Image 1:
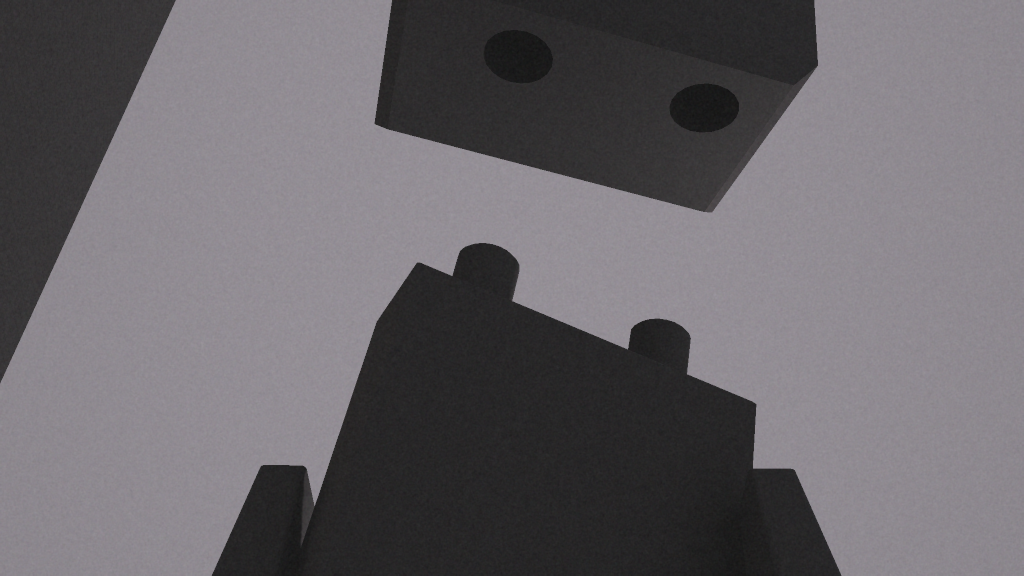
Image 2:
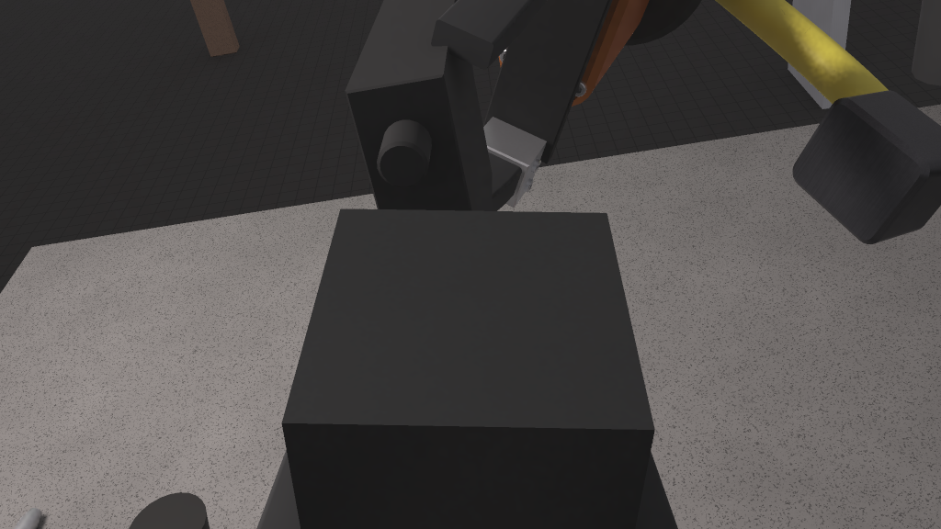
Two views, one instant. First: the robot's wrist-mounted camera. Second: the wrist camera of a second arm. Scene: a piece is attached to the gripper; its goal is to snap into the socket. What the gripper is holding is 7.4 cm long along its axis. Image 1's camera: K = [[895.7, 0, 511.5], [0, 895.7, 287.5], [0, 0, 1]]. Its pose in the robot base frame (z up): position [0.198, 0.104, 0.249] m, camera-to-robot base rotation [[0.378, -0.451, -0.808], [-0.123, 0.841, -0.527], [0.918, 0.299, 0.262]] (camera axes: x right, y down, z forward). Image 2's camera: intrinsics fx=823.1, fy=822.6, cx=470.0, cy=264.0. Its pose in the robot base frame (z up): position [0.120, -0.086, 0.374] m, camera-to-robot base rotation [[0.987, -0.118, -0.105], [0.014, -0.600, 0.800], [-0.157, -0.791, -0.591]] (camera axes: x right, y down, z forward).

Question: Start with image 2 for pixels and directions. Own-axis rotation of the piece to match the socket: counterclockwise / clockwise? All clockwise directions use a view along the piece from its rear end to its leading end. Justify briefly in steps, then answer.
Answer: Across its leading end, its midline runs from [396, 240] to [443, 233]
Matched to the socket, that would run from [396, 236] to [443, 237]
So it's rolled about 11° clockwise
Answer: counterclockwise

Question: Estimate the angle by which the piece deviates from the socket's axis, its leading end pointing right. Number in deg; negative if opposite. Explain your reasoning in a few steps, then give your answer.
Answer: Leading end at [419, 236]
50 mm back along its center line: [436, 127]
If it were straight, that would be at [434, 115]
The difference has a component of 1.8 px right
At about 4.34 px/mm, that's 1.8 / 4.34 = 0.4 mm
Its rear end leans asin(0.4 / 50) = 0° that way
Answer: 0

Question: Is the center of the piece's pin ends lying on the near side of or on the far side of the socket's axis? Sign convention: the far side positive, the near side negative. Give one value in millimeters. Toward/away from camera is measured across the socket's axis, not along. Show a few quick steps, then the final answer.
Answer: Image 2: leading end at [419, 236], socket at [516, 345]
Image 1: leading end at [577, 297], socket at [612, 83]
Let g be the gap along the axis, d the offset away from image 2's camera, and s the offset to the right in image 2
s ≈ -16.8 mm
In image 2 it looks 20.2 mm out along the axis: 0.66 g - 0.75 d - 0.07 s = 20.2
In image 1 it looks -1.5 mm across the axis (right is positive): -0.98 d + 0.21 s = -1.5
Solving: g = 26.5 mm, d = -2.1 mm
Answer: -2.1

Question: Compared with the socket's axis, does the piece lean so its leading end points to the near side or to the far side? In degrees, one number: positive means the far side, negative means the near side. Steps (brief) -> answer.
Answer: Leading end at [419, 236]
50 mm back along its center line: [436, 127]
If it were straight, that would be at [434, 115]
The difference has a component of 12.2 px to the far side
At about 3.96 px/mm, that's 12.2 / 3.96 = 3.1 mm
Its rear end leans asin(3.1 / 50) = 4° that way, so its leading end points to the near side
Answer: -4

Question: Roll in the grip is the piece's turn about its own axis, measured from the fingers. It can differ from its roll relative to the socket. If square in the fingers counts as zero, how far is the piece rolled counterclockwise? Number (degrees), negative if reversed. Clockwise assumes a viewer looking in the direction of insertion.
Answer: -25
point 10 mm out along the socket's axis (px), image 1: [606, 134]
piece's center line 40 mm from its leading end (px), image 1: [524, 569]
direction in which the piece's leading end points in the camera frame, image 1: [0.20, -0.82, 0.54]
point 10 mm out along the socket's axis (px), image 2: [514, 305]
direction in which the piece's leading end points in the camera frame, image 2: [-0.02, 0.53, -0.85]
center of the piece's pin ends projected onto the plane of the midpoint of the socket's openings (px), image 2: [408, 331]
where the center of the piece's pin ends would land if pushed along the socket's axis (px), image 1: [594, 159]
